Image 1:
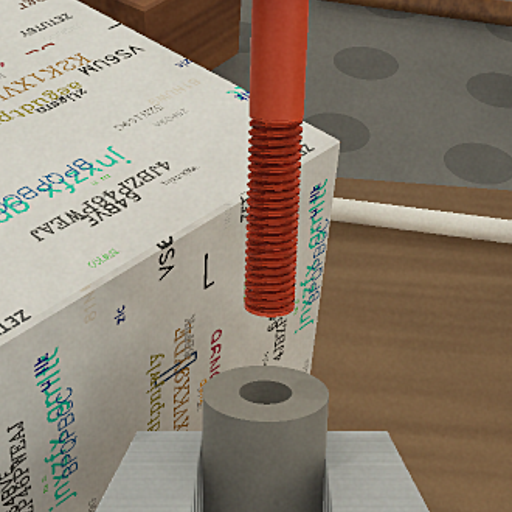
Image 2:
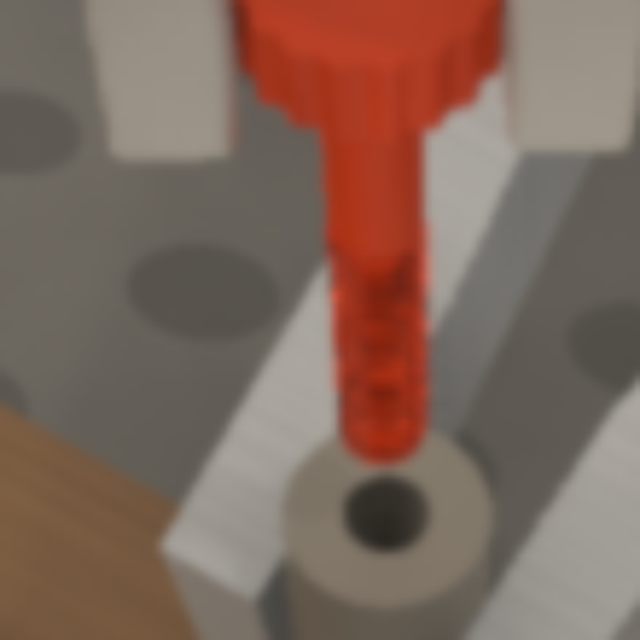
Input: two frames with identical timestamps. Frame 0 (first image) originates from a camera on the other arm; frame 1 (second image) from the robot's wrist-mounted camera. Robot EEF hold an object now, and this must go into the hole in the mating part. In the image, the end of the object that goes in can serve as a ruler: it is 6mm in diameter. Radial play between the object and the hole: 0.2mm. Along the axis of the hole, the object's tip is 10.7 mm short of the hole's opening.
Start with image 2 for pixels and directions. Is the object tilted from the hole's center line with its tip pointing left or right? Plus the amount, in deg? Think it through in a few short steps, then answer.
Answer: Tip at x=382, y=430
30 mm back along its center line: x=373, y=122
If it were straight, that would be at x=376, y=126
The difference has a component of 3.5 px left
At about 18.22 px/mm, that's 3.5 / 18.22 = 0.2 mm
Its back end leans asin(0.2 / 30) = 0° that way
Answer: 0°
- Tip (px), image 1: x=269, y=308
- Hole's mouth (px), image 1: x=265, y=392
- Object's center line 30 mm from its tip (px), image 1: x=279, y=38
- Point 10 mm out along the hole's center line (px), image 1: x=267, y=313
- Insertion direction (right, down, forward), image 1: [-0.02, 0.91, 0.42]
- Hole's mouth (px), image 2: x=386, y=513
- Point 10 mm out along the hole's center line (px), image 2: x=385, y=436
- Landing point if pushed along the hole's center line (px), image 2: x=384, y=512
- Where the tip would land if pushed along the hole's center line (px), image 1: x=266, y=392
